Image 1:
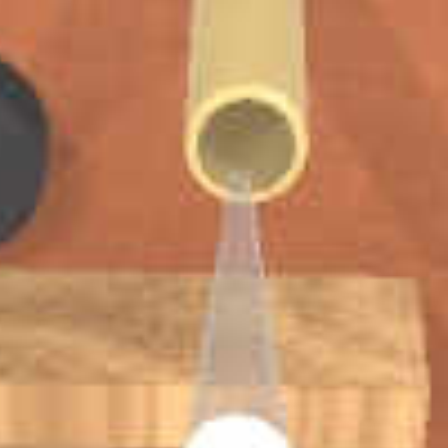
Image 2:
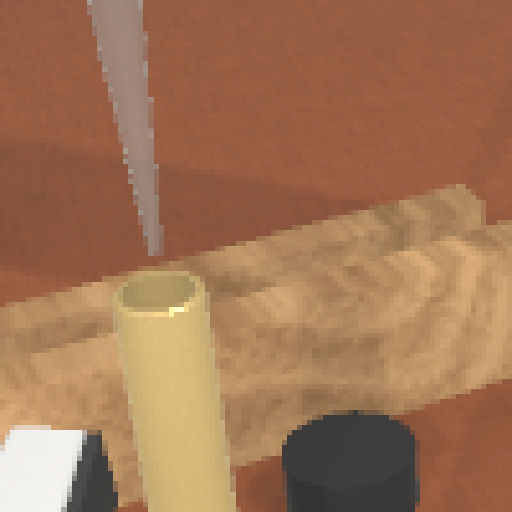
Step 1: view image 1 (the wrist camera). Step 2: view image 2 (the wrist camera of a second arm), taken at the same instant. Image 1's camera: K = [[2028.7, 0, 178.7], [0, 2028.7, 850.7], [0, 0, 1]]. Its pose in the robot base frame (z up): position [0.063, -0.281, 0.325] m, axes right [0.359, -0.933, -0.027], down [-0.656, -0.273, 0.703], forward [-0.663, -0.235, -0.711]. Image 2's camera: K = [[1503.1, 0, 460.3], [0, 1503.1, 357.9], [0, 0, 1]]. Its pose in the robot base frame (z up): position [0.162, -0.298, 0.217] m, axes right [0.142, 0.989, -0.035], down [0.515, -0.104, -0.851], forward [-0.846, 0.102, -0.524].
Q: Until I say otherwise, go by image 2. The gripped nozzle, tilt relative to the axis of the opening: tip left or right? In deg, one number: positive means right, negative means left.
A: 0
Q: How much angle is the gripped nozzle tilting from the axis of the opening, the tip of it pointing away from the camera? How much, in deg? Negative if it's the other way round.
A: 0
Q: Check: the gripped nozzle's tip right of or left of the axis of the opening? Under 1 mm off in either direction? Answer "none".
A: none
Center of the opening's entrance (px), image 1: (246, 147)
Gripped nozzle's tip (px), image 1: (240, 176)
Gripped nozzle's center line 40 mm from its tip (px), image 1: (237, 377)
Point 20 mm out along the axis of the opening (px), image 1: (245, 237)
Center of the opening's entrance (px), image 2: (157, 291)
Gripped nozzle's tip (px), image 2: (155, 252)
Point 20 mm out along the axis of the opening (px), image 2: (136, 162)
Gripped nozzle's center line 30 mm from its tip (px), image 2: (122, 47)
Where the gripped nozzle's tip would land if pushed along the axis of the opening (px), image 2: (161, 289)
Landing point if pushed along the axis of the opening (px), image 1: (240, 150)
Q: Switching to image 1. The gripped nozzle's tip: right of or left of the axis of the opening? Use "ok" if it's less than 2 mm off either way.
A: ok
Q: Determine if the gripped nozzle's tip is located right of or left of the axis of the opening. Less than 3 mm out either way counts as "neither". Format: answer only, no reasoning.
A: neither
